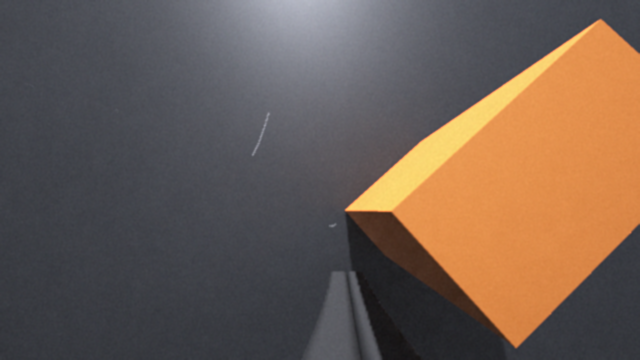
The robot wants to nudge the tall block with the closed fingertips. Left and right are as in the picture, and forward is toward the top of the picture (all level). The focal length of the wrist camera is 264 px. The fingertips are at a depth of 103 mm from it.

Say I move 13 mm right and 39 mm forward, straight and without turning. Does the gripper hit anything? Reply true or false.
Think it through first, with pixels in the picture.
Path of the gripper's tip: (346, 287) to (377, 187)
Height above the table: 9 mm to 9 mm
After 15 mm, a finger hits the tall block at (373, 236).
Answer: true
